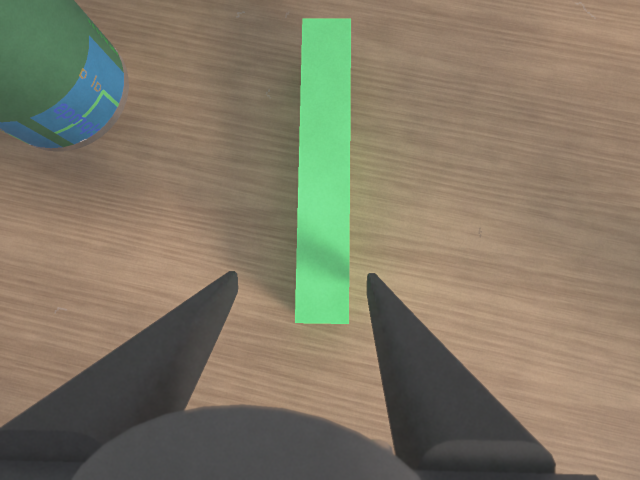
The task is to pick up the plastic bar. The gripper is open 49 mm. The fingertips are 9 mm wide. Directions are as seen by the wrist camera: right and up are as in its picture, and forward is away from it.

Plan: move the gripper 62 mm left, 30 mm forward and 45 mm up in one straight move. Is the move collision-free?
No.

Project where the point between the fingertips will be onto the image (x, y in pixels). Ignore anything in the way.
(169, 176)
